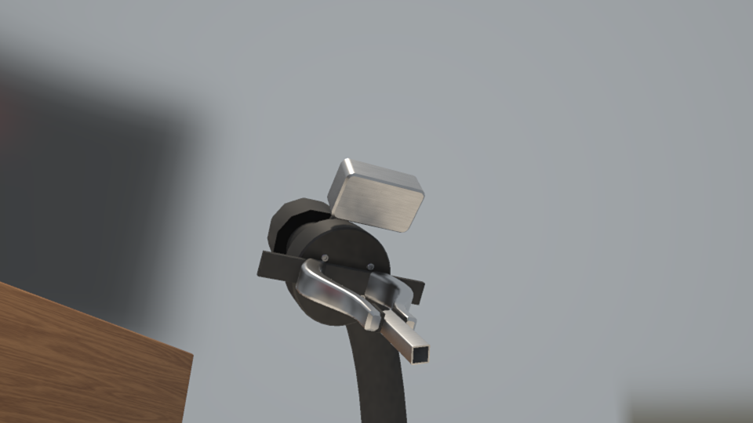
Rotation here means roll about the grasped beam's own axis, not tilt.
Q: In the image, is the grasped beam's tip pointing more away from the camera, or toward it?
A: toward

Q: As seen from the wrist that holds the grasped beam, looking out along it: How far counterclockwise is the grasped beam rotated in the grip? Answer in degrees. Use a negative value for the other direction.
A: -14

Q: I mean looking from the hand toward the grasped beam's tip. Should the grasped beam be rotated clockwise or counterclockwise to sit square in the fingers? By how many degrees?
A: 14° counterclockwise

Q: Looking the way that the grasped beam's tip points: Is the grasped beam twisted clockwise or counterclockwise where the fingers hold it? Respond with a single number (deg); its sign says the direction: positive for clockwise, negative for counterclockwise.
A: 14

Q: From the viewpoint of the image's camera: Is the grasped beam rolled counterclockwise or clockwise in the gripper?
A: counterclockwise
